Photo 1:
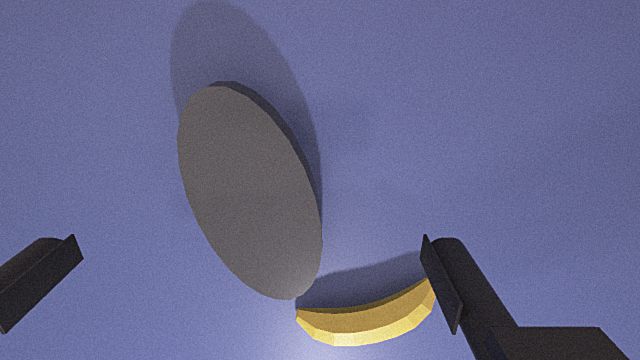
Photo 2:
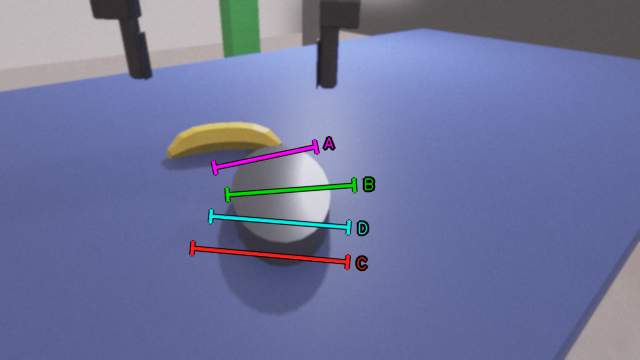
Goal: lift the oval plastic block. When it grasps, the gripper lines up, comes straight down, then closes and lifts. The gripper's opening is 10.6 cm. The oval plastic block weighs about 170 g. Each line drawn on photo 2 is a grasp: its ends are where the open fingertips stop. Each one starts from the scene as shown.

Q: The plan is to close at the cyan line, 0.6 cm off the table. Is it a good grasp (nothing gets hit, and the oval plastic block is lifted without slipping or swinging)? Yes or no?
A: Yes

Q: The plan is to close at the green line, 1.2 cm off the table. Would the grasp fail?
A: No

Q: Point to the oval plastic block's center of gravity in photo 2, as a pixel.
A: (280, 194)
